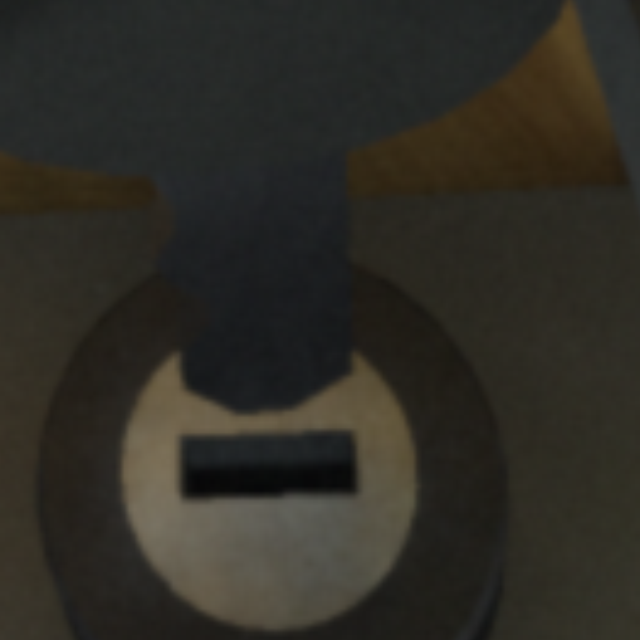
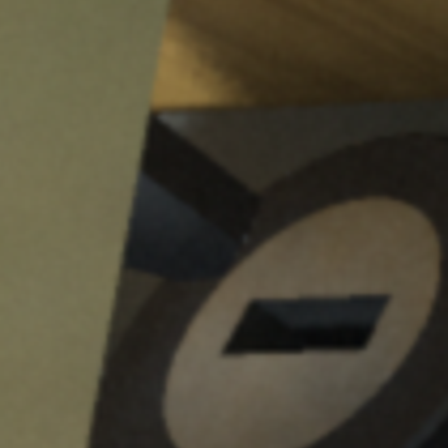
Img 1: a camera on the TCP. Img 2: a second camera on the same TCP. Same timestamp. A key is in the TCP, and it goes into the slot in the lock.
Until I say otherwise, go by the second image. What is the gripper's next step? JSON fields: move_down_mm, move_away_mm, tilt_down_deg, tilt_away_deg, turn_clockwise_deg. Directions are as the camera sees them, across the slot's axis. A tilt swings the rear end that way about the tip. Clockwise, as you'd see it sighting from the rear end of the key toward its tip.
{"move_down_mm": 0.1, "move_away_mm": 0.2, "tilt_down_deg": 0, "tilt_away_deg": 0, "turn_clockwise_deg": 4}
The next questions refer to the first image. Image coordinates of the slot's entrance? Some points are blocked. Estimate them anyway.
(267, 465)
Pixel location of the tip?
(262, 387)
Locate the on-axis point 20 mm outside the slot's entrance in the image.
(240, 253)
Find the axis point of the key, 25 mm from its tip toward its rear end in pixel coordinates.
(223, 56)
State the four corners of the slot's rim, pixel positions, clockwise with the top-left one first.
(178, 436), (354, 429), (360, 494), (179, 501)
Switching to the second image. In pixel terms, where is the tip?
(214, 257)
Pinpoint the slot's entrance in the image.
(306, 325)
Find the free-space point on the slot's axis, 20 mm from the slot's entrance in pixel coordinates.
(43, 140)
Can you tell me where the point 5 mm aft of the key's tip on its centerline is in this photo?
(148, 210)
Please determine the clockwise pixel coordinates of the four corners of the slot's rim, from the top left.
(250, 299), (393, 294), (365, 351), (219, 356)
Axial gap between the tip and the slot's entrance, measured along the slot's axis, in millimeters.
8.2 mm
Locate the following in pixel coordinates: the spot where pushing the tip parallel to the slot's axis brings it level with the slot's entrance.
(310, 324)
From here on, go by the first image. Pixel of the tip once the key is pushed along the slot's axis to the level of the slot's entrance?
(272, 464)
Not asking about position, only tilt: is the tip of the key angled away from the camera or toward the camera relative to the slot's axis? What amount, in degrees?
0°
